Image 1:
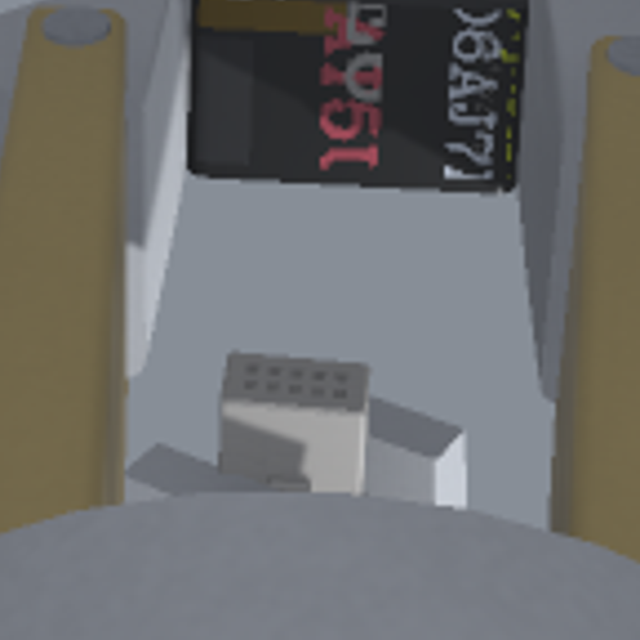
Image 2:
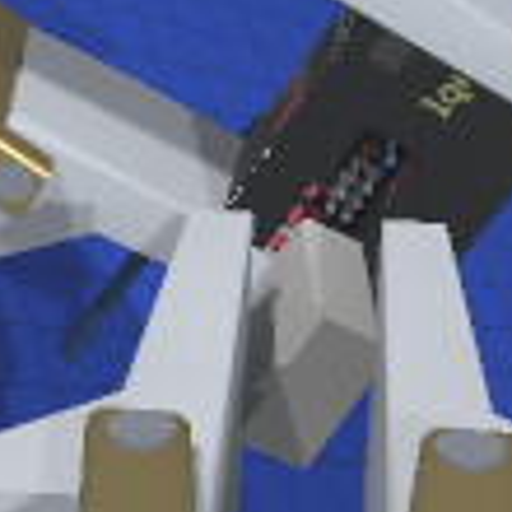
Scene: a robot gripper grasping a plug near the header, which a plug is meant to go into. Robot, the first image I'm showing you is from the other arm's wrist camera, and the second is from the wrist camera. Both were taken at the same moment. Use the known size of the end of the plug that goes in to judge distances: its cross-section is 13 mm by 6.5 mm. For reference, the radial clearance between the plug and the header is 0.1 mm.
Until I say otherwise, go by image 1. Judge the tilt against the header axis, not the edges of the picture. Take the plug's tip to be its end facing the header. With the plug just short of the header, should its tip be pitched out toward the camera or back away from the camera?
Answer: Back away from the camera

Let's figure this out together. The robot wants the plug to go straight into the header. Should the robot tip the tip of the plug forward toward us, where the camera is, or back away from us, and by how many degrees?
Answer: Back away from us, 11.6 degrees.

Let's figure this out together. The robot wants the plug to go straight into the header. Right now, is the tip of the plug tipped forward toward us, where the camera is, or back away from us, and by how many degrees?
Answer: Forward toward us, 11.6 degrees.

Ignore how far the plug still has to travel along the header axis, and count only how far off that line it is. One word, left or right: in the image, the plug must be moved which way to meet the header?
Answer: right

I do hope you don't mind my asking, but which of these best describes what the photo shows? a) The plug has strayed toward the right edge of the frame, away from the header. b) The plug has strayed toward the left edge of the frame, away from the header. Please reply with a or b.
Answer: b

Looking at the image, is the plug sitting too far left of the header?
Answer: Yes

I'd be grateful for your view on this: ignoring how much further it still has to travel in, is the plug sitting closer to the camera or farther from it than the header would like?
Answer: closer

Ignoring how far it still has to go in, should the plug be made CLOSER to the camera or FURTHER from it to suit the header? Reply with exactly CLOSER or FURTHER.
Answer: FURTHER

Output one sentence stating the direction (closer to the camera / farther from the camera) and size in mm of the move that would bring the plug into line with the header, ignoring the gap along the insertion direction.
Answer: Move it 4.3 mm farther from the camera.
